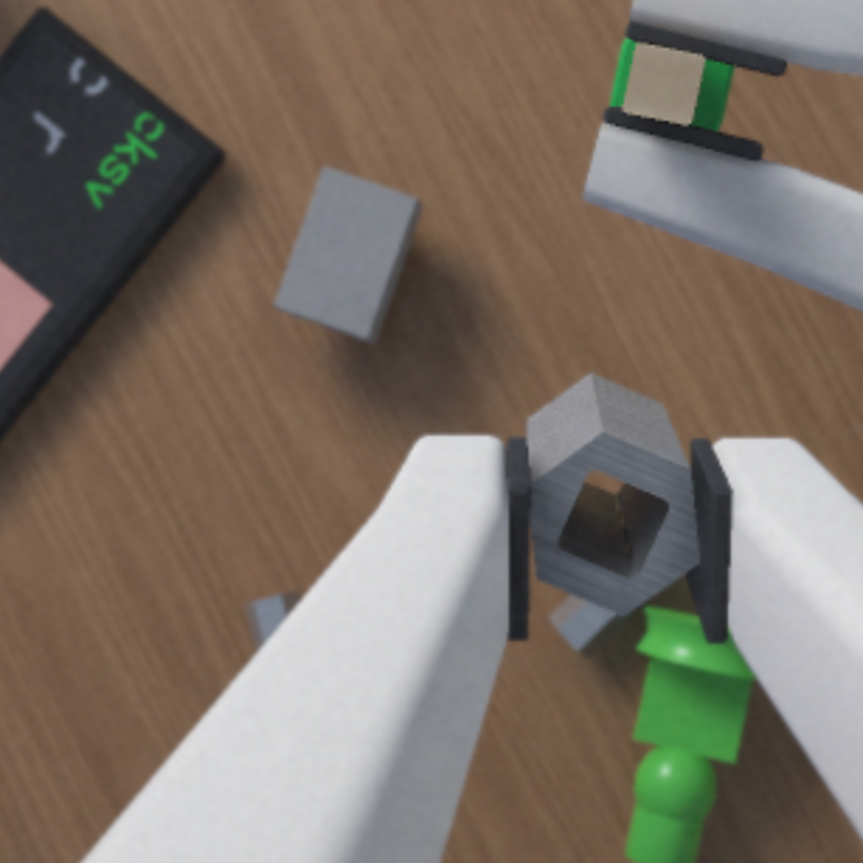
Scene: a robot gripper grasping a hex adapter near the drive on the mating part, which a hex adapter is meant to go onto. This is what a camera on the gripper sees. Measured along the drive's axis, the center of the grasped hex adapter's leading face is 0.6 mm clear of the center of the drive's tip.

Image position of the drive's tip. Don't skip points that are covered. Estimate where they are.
(663, 84)
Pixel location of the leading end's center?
(599, 448)
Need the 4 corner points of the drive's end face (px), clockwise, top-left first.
(636, 42), (706, 55), (690, 126), (621, 112)
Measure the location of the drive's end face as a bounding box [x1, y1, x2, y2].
[621, 42, 706, 126]
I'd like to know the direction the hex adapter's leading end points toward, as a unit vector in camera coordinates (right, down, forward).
[0.05, -0.15, 0.99]
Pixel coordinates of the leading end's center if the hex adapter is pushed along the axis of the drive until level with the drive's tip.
(599, 447)
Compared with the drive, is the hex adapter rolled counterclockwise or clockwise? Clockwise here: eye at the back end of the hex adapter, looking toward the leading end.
clockwise
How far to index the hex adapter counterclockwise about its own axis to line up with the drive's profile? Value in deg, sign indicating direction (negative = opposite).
12
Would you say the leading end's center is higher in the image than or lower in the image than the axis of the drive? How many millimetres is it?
33 mm lower
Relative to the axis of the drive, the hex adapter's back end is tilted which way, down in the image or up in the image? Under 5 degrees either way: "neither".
neither
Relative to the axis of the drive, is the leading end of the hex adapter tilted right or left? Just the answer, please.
left
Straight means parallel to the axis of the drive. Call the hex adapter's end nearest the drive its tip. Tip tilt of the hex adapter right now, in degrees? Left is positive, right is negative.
+5°
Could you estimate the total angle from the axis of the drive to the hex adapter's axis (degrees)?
5
